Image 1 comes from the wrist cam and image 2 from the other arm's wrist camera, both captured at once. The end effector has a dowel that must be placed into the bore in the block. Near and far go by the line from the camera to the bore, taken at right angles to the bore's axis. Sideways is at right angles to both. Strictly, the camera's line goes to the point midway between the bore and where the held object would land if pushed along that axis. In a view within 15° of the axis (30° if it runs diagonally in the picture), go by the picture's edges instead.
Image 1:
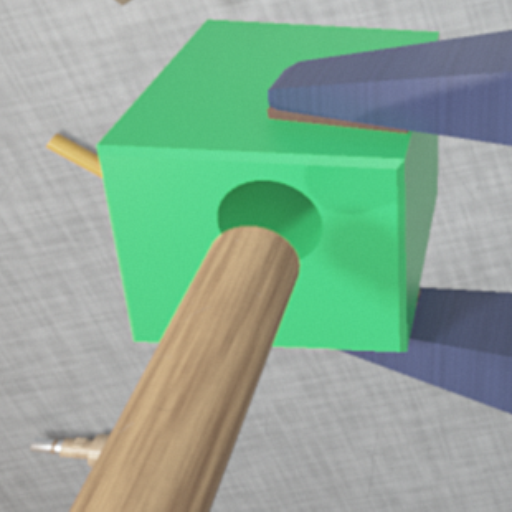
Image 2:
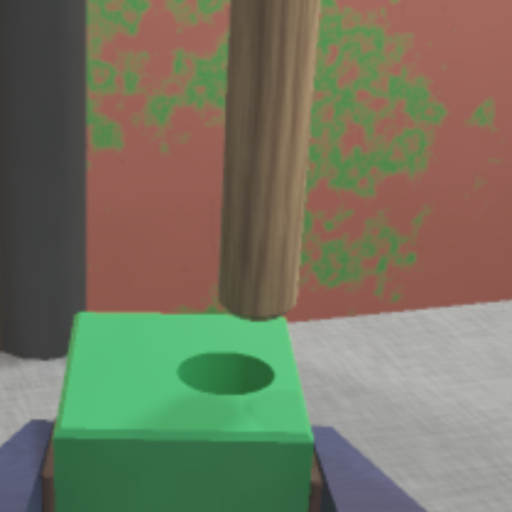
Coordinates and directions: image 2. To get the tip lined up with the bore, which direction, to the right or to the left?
Left
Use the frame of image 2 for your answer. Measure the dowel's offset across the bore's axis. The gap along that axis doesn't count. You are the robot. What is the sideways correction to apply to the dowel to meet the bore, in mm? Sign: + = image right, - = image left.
-3.7 mm
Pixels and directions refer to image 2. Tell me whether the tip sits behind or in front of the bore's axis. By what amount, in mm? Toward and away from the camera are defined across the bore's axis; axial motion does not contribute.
In front, 1.7 mm
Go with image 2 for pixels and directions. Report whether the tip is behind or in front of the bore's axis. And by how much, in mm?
In front, 1.7 mm
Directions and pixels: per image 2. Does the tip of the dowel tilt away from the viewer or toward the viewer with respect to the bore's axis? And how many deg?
0°
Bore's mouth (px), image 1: (270, 223)
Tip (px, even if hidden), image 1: (258, 254)
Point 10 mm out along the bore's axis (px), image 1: (246, 273)
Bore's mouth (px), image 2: (225, 372)
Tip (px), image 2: (256, 310)
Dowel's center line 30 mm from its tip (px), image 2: (269, 89)
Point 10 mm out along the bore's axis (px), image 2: (229, 308)
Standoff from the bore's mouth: 10.6 mm
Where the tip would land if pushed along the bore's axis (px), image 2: (251, 379)
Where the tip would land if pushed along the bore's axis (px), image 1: (282, 202)
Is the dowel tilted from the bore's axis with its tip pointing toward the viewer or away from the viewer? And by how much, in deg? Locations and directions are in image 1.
0°
